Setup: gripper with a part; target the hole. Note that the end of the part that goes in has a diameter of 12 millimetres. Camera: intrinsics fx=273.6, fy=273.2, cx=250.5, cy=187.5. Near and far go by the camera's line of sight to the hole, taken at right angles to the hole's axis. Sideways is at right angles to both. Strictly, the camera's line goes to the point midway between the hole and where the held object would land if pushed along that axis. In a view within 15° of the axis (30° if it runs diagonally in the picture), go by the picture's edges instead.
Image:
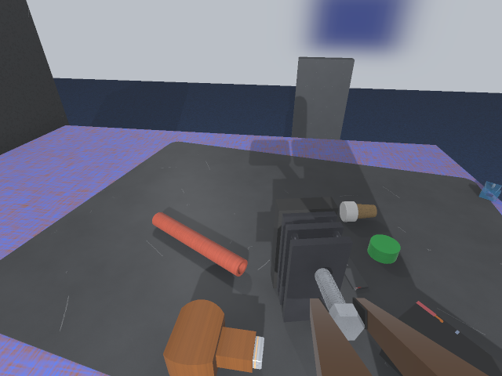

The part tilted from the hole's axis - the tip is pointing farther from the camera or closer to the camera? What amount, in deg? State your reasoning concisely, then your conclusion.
If it were straight, the part would be seen about 52° from end-on
It's seen about 36° from end-on
Its tail end leans 52 - 36 = 16° closer to the camera, so its tip points farther from the camera
Answer: Farther, 16°

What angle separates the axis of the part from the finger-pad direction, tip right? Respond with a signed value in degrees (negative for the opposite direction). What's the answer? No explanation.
0

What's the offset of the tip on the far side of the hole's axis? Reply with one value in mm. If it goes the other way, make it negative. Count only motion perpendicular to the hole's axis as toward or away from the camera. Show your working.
Tip at (322, 274), hole at (324, 273)
Gap along the axis ≈ 1.7 mm
Pushed straight in, it lands at (321, 273)
Its miss has a component of 0.8 px closer to the camera
Scale that way ≈ 0.88 px/mm
Offset = 0.8 / 0.88 = 0.9 mm
Answer: -0.9
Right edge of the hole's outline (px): (332, 270)
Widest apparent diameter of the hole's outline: 18 px
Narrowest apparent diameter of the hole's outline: 11 px
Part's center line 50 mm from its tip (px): (345, 324)
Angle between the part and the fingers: 15°
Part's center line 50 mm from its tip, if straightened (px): (348, 341)
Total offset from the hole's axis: 2.1 mm
